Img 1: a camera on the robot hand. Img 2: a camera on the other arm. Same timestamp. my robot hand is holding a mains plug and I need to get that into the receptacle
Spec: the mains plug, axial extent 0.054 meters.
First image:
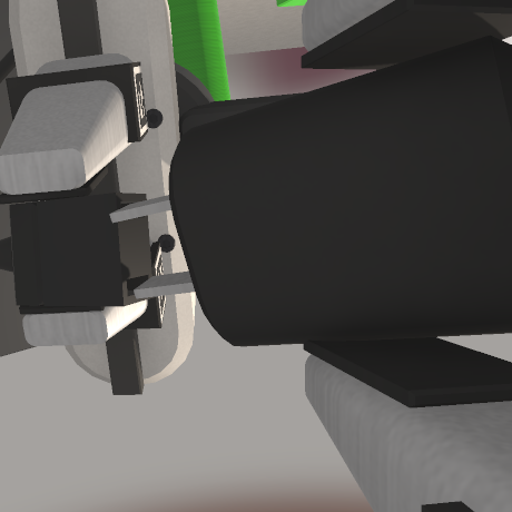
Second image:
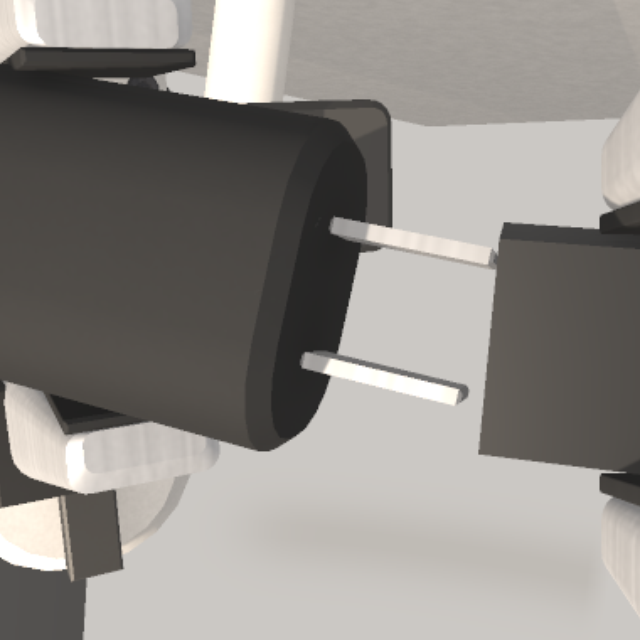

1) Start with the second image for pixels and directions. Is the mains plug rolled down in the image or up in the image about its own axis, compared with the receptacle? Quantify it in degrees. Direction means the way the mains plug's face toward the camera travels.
14 degrees up
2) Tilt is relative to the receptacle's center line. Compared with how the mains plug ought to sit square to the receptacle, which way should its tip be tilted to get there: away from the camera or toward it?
Away from the camera
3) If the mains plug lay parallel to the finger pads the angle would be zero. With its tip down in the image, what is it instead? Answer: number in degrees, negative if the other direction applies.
10
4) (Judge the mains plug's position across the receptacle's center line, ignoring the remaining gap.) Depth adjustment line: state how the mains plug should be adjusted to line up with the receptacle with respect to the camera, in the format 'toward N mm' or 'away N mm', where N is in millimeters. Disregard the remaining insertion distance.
toward 3.4 mm
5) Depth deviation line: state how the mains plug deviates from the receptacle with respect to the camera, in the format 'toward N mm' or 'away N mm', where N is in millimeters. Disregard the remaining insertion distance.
away 3.4 mm
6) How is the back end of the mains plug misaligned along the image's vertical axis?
Tilted up
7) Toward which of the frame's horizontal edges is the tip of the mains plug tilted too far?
Toward the bottom edge
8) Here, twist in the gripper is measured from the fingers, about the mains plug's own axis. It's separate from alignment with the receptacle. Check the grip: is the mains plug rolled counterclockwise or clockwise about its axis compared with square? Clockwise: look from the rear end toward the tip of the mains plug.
Counterclockwise
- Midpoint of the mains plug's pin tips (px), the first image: [131, 250]
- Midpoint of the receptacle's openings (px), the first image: [135, 247]
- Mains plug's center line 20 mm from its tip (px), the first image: [245, 230]
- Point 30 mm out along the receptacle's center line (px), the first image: [320, 237]
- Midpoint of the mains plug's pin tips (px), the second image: [480, 328]
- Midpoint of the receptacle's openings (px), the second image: [491, 334]
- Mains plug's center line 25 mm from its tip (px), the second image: [231, 273]
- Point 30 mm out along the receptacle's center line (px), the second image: [169, 303]
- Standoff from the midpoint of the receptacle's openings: 1.1 mm
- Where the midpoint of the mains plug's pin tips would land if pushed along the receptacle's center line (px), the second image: [492, 329]
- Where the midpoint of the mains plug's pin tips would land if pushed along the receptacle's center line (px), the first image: [125, 251]
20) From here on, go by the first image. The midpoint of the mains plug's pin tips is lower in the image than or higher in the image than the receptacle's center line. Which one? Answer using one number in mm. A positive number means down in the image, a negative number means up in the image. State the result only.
0.5
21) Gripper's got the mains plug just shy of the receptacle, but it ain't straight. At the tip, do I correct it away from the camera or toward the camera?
Toward
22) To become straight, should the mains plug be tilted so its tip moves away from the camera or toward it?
It should be tilted so its tip moves toward the camera.
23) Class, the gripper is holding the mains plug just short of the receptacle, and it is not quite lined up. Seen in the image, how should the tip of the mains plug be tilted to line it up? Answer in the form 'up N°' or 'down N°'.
up 6°
